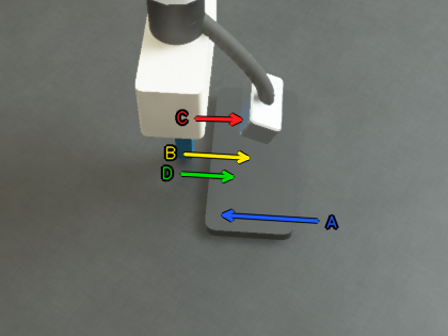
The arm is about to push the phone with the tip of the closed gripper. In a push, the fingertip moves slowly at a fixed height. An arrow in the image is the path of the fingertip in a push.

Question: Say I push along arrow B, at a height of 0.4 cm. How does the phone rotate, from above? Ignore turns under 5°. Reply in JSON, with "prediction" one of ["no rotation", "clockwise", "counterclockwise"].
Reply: {"prediction": "no rotation"}
